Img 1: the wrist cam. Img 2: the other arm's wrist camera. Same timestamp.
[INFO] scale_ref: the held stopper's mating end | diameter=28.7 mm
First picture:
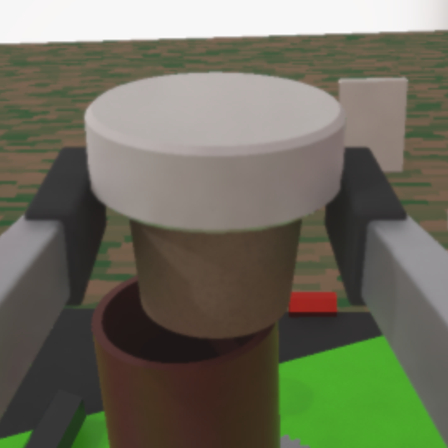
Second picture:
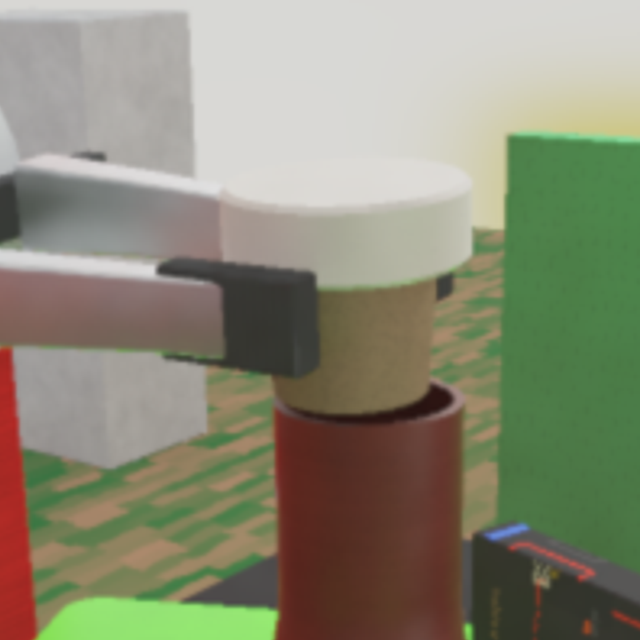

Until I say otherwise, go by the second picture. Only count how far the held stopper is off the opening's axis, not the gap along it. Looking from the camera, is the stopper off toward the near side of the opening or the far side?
Near side
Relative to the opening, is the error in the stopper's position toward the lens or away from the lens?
Toward the lens
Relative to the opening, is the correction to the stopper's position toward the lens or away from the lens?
Away from the lens
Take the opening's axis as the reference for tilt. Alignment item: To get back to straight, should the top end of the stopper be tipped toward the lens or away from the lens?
The top end should be tipped 3° away from the lens.
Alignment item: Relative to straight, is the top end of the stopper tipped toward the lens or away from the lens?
The top end is tipped 3° toward the lens.
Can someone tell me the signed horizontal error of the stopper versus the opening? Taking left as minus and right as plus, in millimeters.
-2.9 mm
